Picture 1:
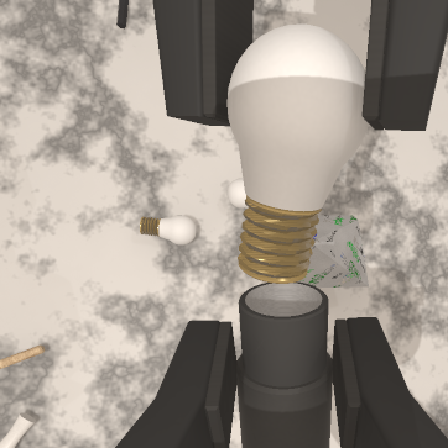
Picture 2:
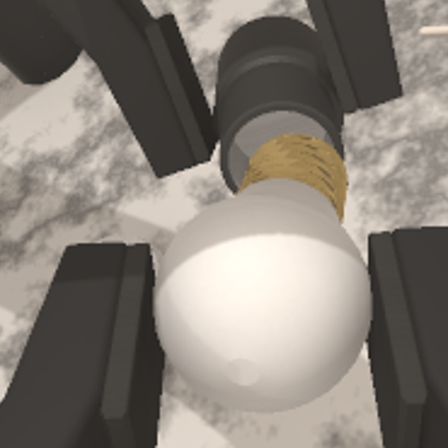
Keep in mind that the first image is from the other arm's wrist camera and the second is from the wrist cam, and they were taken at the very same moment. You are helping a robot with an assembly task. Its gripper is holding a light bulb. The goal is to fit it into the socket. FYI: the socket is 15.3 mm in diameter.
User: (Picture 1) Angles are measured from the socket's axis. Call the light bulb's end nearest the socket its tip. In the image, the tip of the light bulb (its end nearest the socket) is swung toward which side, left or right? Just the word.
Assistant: left
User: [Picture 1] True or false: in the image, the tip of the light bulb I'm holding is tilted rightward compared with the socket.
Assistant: False
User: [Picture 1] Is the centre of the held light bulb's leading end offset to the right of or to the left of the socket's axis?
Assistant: Left
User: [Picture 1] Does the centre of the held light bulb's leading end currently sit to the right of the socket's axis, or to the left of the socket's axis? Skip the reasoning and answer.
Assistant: Left
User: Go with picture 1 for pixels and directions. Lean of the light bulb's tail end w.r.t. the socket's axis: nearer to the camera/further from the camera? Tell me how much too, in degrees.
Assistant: Nearer, 3.1 degrees
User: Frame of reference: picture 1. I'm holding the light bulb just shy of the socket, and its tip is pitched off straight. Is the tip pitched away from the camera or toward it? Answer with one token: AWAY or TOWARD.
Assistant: AWAY
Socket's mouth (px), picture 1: [283, 298]
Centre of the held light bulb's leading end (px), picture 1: [272, 268]
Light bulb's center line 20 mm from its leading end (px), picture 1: [290, 163]
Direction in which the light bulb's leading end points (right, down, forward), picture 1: [-0.18, 0.86, 0.47]
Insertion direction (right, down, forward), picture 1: [0.00, 0.90, 0.44]
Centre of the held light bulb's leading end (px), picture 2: [298, 177]
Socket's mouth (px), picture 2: [282, 160]
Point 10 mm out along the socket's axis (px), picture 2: [284, 193]
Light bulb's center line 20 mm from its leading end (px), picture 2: [275, 256]
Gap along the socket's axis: 6 mm
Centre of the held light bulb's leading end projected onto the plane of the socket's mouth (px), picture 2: [295, 156]
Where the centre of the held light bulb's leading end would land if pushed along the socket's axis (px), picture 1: [273, 298]
